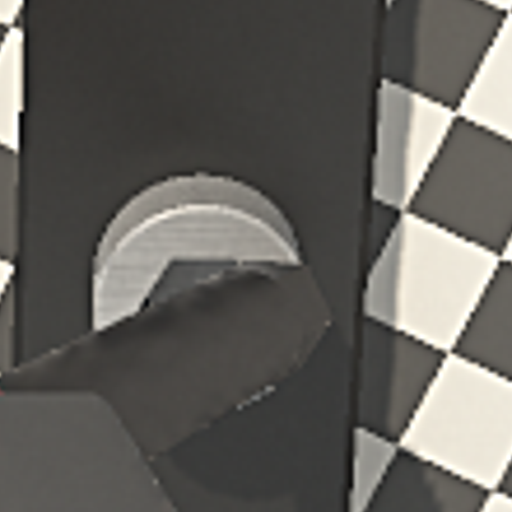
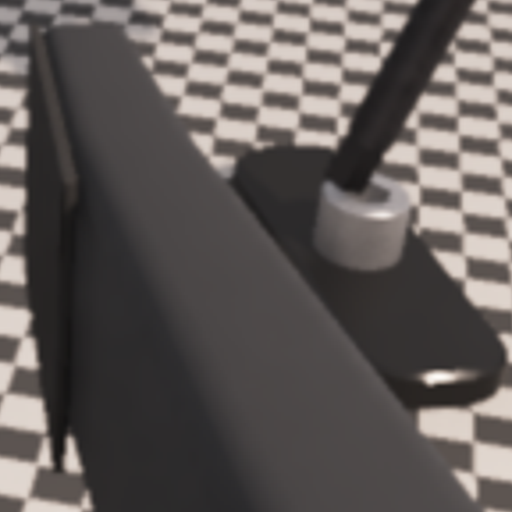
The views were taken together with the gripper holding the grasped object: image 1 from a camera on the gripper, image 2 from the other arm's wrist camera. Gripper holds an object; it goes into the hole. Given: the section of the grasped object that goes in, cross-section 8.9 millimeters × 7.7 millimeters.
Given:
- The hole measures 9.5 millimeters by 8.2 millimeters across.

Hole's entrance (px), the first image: (200, 312)
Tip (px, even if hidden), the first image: (275, 313)
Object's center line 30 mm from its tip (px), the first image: (161, 374)
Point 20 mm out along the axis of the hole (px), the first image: (206, 378)
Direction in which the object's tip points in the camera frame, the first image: [0.40, -0.24, 0.89]
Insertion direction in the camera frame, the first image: [0.11, -0.34, 0.93]
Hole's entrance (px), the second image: (367, 192)
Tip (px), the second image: (343, 182)
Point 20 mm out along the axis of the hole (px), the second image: (385, 96)
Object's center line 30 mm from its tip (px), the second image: (421, 44)
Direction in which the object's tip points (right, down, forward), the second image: [-0.33, 0.80, 0.50]
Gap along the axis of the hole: 2.9 mm
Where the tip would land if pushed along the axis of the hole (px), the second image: (341, 196)
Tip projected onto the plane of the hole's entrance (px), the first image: (274, 304)
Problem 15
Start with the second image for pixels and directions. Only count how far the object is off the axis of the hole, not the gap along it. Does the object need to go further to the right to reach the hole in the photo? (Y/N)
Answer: Y
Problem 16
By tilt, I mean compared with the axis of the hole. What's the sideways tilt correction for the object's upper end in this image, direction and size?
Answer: Left, 17.2°
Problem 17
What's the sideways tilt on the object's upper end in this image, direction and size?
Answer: Right, 17.2°
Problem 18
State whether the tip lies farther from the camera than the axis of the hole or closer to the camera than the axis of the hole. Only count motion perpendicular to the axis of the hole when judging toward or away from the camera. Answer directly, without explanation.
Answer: Closer
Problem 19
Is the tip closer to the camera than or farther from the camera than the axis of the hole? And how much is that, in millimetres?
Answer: Closer, 3.1 mm
